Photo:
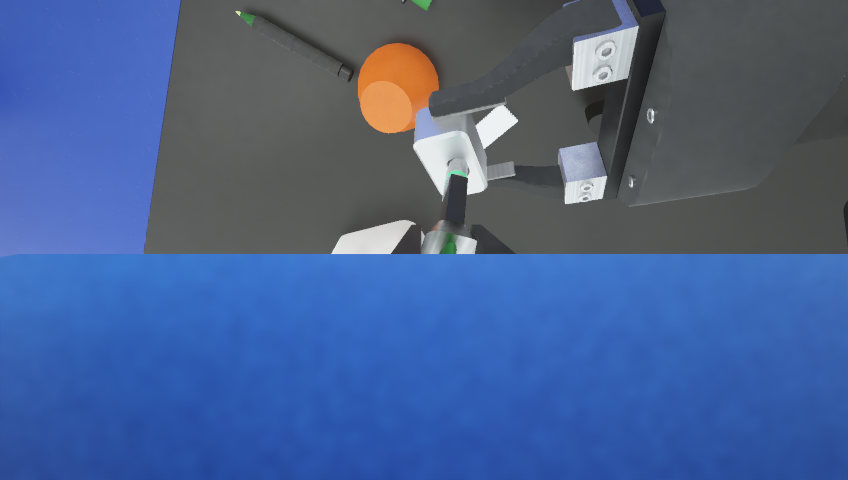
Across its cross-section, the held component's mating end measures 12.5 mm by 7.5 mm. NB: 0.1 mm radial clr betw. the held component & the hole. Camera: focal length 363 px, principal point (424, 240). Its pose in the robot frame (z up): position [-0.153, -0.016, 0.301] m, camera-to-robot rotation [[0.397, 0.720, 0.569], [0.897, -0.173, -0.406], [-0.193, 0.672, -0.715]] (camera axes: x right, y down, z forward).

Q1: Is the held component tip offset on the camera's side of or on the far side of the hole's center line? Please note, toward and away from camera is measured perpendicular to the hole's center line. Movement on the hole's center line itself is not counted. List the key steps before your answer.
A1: Tip at (456, 170), hole at (458, 169)
Gap along the axis ≈ 1.9 mm
Pushed straight in, it lands at (456, 166)
Its miss has a component of 2.8 px towards the camera
Scale that way ≈ 1.61 px/mm
Offset = 2.8 / 1.61 = 1.7 mm
So: Camera's side
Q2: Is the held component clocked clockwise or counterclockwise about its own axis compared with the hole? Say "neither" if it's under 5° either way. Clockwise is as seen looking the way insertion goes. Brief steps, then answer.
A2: Across its tip, its midline runs from (448, 167) to (465, 172)
Matched to the hole, that would run from (448, 171) to (465, 168)
So it's rolled about 33° clockwise
So: Clockwise
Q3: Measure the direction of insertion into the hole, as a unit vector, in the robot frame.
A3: [-0.34, 0.00, -0.94]
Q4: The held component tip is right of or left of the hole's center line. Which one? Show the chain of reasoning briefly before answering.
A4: Tip at (456, 170), hole at (458, 169)
Gap along the axis ≈ 1.9 mm
Pushed straight in, it lands at (456, 166)
Its miss has a component of 1.9 px left
Scale that way ≈ 2.47 px/mm
Offset = 1.9 / 2.47 = 0.8 mm
So: Left
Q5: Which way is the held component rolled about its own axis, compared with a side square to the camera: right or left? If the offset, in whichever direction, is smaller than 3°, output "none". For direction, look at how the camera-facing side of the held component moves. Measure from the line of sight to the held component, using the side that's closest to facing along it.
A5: Right
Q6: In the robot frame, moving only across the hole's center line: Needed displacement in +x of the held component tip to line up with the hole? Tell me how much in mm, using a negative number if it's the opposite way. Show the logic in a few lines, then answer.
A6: Move right ≈ 0.8 mm, along [0.35, 0.93, -0.12]
Move away from the camera ≈ 1.8 mm, along [0.87, -0.37, -0.32]
x: 0.8 × 0.35 + 1.8 × 0.87 = 1.8 mm
So: 1.8
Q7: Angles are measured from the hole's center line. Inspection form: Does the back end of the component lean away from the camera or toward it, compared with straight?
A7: The back end leans 12° toward the camera.
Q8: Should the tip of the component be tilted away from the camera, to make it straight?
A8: No
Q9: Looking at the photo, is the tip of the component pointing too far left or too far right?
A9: It's pointing too far right.
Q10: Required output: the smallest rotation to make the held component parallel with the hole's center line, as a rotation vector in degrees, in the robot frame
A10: [1, 13, 0]
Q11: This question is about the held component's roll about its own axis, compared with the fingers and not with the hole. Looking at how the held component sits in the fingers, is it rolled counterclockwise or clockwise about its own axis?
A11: Clockwise
